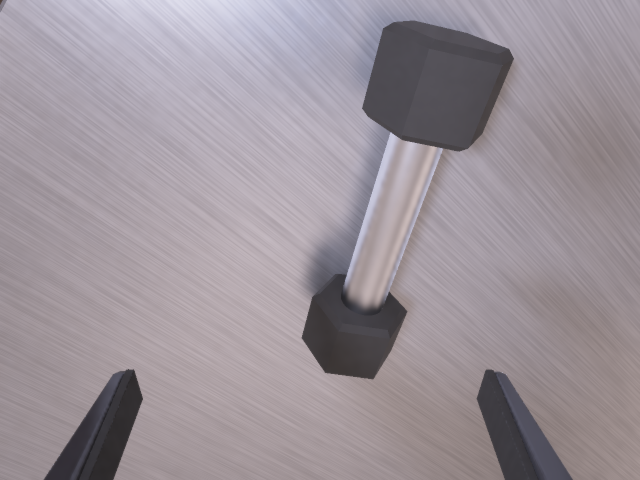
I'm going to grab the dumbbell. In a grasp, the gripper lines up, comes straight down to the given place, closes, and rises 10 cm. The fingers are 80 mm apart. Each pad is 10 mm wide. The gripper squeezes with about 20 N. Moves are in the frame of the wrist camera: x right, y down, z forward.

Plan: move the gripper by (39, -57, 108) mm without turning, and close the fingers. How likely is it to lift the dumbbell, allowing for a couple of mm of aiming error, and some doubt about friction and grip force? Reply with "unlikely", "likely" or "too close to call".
too close to call
